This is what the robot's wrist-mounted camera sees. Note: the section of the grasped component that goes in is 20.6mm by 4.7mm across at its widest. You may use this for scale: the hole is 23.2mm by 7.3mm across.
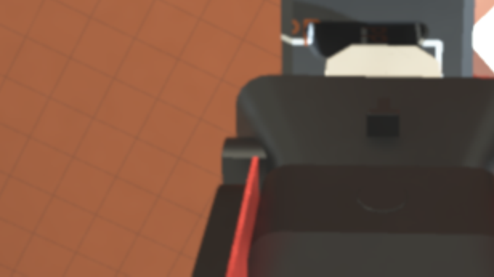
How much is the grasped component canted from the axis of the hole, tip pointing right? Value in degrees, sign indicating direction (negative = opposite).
2

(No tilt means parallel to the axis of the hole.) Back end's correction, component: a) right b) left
a

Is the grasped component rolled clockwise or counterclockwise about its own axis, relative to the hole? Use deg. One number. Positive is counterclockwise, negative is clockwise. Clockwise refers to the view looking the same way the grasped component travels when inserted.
0

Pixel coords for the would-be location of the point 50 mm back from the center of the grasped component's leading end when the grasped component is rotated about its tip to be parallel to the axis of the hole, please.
(391, 201)

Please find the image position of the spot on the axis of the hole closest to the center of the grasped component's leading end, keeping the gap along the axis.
(365, 48)

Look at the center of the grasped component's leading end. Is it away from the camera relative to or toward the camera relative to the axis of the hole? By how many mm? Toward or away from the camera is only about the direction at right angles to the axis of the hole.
Away, 0.9 mm

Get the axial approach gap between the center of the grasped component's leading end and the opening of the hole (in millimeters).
3.2 mm

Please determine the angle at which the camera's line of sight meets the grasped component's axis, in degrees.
27°

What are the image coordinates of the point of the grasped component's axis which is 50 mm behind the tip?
(382, 219)

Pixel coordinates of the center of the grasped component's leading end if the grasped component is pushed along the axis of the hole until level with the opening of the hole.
(383, 45)

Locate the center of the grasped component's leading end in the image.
(383, 52)

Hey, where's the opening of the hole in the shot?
(364, 42)

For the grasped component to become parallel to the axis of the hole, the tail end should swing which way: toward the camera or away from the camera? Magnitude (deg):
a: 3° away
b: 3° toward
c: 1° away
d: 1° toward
b
